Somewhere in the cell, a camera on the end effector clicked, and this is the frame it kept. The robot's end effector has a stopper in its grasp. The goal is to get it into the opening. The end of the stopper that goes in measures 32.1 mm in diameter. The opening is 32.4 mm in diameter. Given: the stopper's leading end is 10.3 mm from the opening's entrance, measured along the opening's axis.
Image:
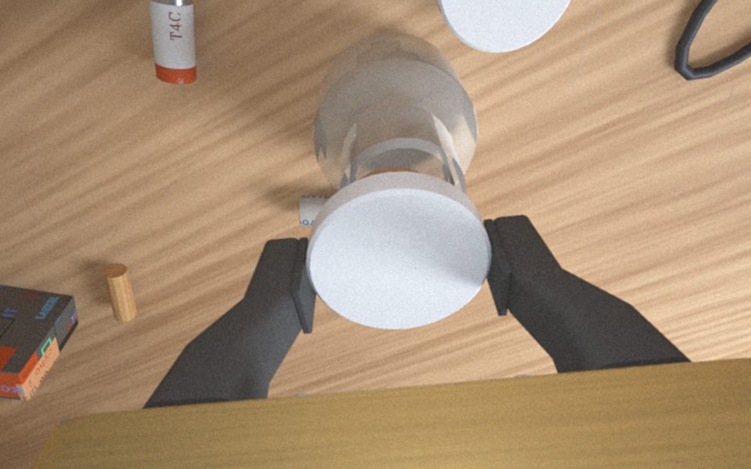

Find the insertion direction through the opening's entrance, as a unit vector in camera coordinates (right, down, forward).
[-0.03, -0.61, 0.79]
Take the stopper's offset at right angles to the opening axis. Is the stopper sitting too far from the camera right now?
No
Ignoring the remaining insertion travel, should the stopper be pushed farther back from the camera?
Yes.
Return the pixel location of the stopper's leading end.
(393, 212)
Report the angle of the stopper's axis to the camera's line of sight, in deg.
35°
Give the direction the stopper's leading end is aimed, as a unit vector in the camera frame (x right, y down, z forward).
[-0.03, -0.61, 0.79]
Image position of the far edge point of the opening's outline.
(406, 237)
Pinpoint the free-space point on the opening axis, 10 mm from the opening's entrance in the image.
(404, 215)
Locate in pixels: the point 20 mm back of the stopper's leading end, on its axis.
(397, 257)
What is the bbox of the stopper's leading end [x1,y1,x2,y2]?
[342, 167, 443, 251]
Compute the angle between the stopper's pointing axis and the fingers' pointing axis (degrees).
0°
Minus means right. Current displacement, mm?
3.2 mm
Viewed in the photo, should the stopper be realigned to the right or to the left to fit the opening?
Right
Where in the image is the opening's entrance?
(402, 196)
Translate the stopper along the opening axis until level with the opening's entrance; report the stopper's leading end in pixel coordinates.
(391, 192)
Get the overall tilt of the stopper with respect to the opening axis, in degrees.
0°
